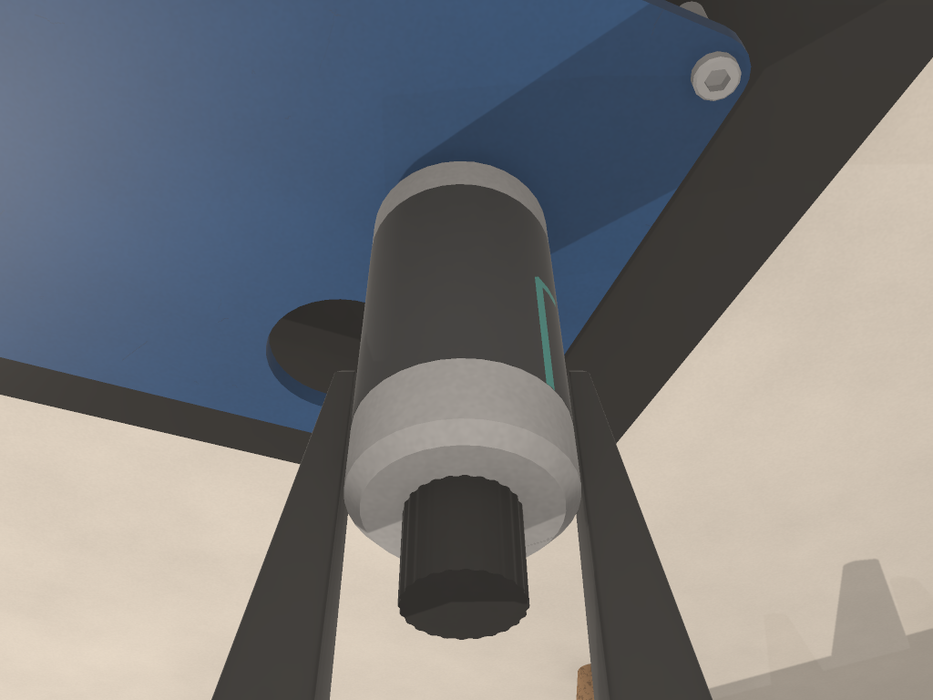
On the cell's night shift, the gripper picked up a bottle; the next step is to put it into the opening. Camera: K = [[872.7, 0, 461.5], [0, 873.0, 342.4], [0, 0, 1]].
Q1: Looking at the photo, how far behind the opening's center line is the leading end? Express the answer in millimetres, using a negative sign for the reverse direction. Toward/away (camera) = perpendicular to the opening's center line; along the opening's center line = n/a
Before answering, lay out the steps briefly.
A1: Leading end at x=460, y=229, opening at x=345, y=358
Gap along the axis ≈ 1.5 mm
Pushed straight in, it lands at x=460, y=224
Its miss has a component of 141.5 px toward the viewer
Scale that way ≈ 4.25 px/mm
Offset = 141.5 / 4.25 = 33.3 mm
=> -33.3
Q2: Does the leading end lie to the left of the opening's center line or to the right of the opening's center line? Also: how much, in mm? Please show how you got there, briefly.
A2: Leading end at x=460, y=229, opening at x=345, y=358
Gap along the axis ≈ 1.5 mm
Pushed straight in, it lands at x=460, y=224
Its miss has a component of 105.0 px to the right
Scale that way ≈ 5.65 px/mm
Offset = 105.0 / 5.65 = 18.6 mm
=> Right, 18.6 mm
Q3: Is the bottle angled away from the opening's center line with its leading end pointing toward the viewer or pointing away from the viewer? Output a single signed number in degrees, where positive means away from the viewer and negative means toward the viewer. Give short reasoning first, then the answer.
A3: Leading end at x=460, y=229
50 mm back along its center line: x=462, y=467
If it were straight, that would be at x=462, y=474
The difference has a component of 7.6 px toward the viewer
At about 5.09 px/mm, that's 7.6 / 5.09 = 1.5 mm
Its rear end leans asin(1.5 / 50) = 2° that way, so its leading end points away from the viewer
=> +2
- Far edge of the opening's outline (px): x=344, y=410
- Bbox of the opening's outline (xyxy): [266, 299, 423, 410]
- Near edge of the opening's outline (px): x=346, y=299
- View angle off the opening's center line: 46 degrees
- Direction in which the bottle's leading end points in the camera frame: [-0.01, -0.67, 0.74]
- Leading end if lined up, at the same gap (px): x=344, y=364
